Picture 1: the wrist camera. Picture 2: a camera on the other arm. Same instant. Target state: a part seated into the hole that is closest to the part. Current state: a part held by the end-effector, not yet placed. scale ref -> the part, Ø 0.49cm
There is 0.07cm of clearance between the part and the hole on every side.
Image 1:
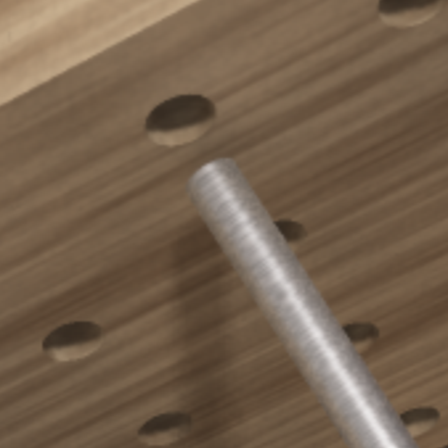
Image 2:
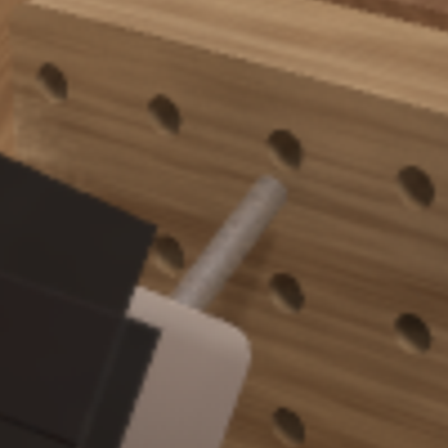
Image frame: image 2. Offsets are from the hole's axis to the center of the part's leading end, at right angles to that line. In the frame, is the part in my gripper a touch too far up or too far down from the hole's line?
down
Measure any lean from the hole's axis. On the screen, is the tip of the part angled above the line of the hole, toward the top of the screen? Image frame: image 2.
Yes
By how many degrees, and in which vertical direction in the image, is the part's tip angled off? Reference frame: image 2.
18.6° up
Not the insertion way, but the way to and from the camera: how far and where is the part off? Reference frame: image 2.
3.2 mm too far from the camera
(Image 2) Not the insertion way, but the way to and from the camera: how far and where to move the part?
3.2 mm closer to the camera
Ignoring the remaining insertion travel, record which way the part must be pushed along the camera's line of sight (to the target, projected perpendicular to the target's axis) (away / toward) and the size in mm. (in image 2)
Toward, 3.2 mm
